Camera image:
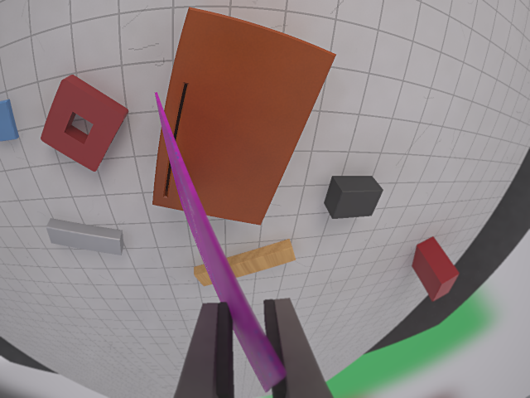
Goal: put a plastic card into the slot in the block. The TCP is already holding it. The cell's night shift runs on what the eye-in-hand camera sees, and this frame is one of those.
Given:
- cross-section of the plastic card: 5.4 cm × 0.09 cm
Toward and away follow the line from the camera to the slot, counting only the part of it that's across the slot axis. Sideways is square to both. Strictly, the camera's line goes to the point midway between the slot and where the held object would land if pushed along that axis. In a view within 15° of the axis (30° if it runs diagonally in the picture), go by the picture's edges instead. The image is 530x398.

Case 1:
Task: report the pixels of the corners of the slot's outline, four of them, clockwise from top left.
(183, 86), (186, 87), (167, 195), (164, 195)
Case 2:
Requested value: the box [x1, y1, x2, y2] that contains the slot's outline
[164, 86, 186, 195]
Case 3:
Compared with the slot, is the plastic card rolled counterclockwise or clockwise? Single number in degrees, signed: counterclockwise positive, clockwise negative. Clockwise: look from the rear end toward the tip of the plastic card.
20
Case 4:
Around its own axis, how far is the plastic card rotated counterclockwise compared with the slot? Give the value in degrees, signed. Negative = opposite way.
20
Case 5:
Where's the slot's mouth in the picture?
(173, 146)
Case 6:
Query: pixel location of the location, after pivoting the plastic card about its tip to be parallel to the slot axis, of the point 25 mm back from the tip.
(154, 194)
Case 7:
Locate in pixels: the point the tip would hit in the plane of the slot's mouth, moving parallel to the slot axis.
(173, 147)
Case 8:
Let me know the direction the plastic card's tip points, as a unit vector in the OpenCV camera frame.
[-0.45, -0.65, 0.61]
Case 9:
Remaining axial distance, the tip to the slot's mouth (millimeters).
7.4 mm
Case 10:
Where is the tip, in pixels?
(169, 155)
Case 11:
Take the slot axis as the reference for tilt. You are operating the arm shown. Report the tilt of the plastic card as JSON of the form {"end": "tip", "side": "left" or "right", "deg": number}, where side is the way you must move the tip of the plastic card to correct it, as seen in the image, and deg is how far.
{"end": "tip", "side": "right", "deg": 22}
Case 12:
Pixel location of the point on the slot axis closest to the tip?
(169, 155)
